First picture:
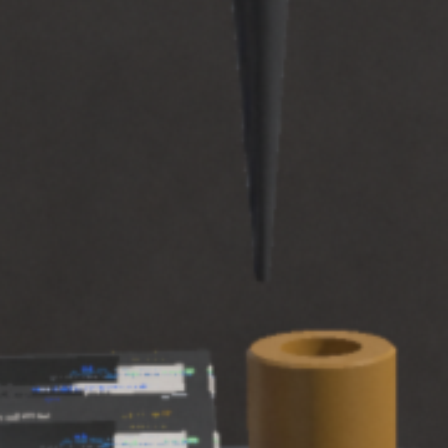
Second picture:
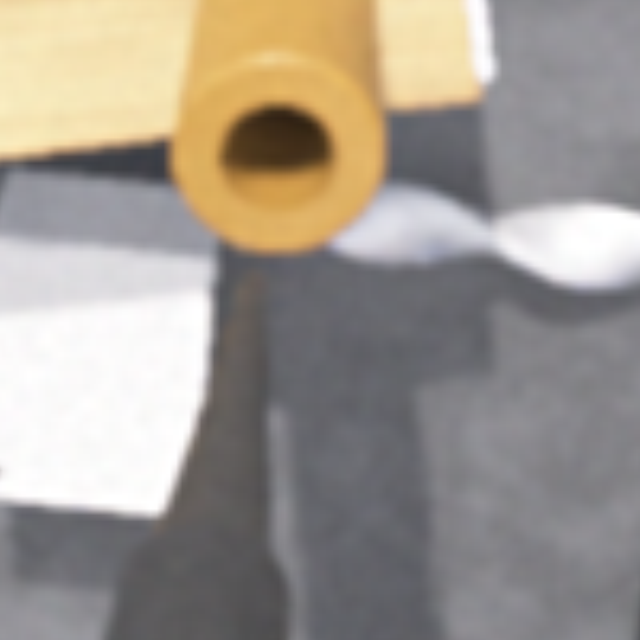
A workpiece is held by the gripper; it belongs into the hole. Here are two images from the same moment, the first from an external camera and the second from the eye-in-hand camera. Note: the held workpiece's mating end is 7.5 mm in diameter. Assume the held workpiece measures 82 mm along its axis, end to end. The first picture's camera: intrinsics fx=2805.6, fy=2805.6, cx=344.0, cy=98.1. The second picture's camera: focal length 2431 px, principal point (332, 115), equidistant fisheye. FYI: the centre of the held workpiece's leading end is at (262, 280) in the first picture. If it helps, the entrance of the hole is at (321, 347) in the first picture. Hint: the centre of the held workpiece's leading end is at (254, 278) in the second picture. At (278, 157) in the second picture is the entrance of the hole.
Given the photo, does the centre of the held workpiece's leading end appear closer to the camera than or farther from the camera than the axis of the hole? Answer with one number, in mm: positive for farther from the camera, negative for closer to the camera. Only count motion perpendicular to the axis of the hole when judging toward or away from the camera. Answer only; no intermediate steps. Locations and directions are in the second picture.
7
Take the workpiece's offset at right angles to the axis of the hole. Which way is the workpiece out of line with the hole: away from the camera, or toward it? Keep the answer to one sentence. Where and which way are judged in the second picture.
It is out of line away from the camera.
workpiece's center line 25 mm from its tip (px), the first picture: (260, 38)
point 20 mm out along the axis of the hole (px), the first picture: (318, 153)
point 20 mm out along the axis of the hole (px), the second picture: (271, 275)
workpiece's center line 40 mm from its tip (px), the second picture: (206, 583)
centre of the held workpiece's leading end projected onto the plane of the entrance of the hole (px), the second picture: (257, 241)
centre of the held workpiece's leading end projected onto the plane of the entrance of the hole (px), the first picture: (263, 340)
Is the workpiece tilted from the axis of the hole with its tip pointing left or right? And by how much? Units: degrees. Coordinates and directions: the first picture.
0°
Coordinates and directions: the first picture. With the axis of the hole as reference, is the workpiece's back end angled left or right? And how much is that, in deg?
0°
